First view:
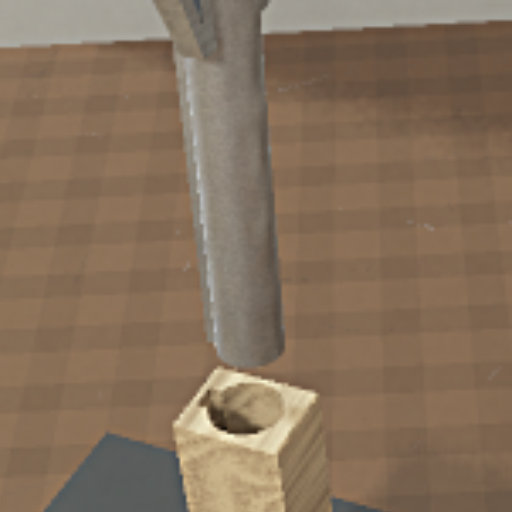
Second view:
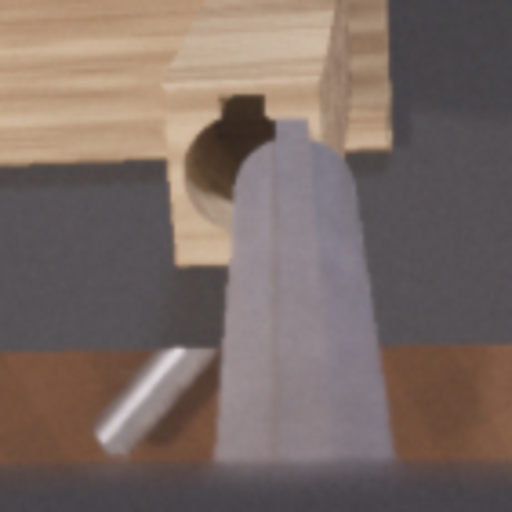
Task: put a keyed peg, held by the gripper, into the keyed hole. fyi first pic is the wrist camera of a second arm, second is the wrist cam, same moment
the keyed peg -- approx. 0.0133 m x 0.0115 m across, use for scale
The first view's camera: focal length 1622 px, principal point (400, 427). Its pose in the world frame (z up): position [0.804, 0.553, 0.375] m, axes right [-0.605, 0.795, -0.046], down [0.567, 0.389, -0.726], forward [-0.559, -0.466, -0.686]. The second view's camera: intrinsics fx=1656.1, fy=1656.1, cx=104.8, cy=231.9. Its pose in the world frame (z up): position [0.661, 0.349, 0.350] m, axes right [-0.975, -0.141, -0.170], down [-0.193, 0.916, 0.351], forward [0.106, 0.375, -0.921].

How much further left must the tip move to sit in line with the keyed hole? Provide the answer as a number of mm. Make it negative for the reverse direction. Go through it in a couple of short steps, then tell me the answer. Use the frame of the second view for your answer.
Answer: Tip at (294, 192), keyed hole at (247, 175)
Gap along the axis ≈ 8.4 mm
Pushed straight in, it lands at (300, 165)
Its miss has a component of 49.2 px right
Scale that way ≈ 10.02 px/mm
Offset = 49.2 / 10.02 = 4.9 mm
So: 4.9
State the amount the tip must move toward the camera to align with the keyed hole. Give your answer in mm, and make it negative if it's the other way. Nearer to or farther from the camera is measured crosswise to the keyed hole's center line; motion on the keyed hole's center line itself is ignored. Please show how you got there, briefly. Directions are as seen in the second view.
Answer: The second view: tip at (294, 192), keyed hole at (247, 175)
The first view: tip at (251, 349), keyed hole at (246, 408)
Let g be the gap along the axis, d the offset away from the second view's camera, and s the offset to the right in the second view
s ≈ 4.9 mm
In the second view it looks 0.4 mm out along the axis: 0.33 g + 0.94 d - 0.04 s = 0.4
In the first view it looks 9.5 mm out along the axis: 0.74 g - 0.51 d + 0.43 s = 9.5
Solving: g = 8.4 mm, d = -2.3 mm
So: -2.3
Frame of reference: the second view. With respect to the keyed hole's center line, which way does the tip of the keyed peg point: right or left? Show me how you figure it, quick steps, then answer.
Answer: Tip at (294, 192)
50 mm back along its center line: (303, 435)
If it were straight, that would be at (246, 437)
The difference has a component of 54.8 px right
At about 15.0 px/mm, that's 54.8 / 15.0 = 3.7 mm
Its back end leans asin(3.7 / 50) = 4° that way, so its tip points left
So: Left
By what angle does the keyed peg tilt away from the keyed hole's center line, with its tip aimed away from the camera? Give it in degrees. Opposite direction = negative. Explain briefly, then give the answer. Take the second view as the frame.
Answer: If it were straight, the keyed peg would be seen about 20° from end-on
It's seen about 19° from end-on
Its back end leans 20 - 19 = 1° toward the camera, so its tip points away from the camera
So: 1
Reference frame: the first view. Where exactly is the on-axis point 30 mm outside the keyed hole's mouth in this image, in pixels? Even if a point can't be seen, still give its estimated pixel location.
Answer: (224, 266)
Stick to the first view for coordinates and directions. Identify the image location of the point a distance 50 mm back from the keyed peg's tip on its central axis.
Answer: (225, 76)
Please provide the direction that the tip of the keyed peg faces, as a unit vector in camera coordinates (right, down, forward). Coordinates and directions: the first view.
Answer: [0.02, 0.77, 0.63]
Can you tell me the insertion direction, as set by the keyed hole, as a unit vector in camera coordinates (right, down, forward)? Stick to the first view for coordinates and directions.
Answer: [0.05, 0.73, 0.69]
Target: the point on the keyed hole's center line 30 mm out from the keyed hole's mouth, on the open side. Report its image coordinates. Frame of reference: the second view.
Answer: (214, 289)
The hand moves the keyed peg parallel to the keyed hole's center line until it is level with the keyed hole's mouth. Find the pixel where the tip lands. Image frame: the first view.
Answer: (256, 387)
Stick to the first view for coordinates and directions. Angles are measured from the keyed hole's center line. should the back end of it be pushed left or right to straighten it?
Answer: left
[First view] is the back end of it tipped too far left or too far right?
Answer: right
